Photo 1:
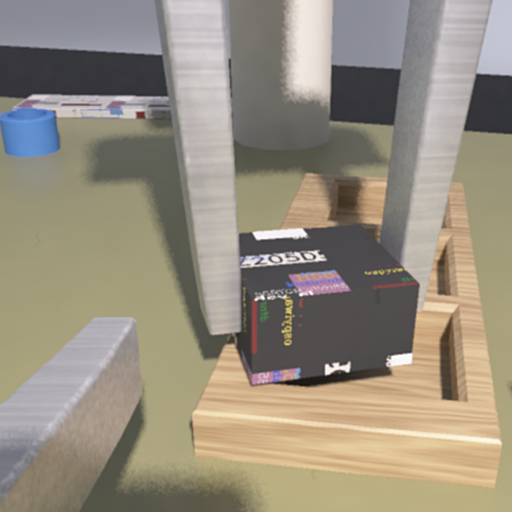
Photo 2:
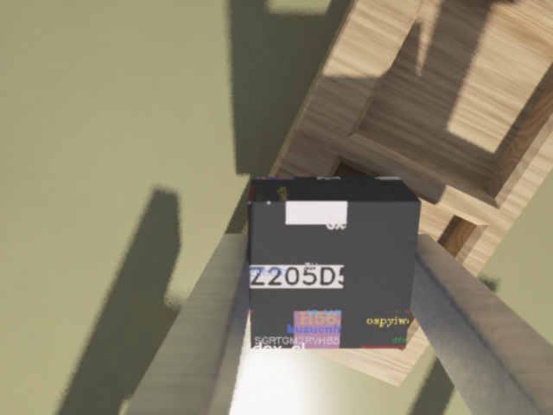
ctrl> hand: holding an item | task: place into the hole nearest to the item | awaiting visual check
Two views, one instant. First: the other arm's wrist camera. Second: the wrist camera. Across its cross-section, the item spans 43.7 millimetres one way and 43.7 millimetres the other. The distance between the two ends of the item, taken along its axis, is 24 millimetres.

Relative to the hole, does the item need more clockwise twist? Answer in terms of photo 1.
Yes.
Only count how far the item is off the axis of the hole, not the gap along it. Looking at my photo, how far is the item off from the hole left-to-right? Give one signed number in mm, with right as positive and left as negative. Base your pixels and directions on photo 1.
-17.5 mm
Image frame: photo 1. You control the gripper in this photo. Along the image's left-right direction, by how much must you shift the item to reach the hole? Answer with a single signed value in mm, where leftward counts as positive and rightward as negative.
-17.5 mm
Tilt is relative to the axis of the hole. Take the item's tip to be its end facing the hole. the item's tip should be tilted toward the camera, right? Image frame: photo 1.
no
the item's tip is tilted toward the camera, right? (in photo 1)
yes
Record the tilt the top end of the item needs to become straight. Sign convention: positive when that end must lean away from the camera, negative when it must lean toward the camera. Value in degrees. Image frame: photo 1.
-1.6°
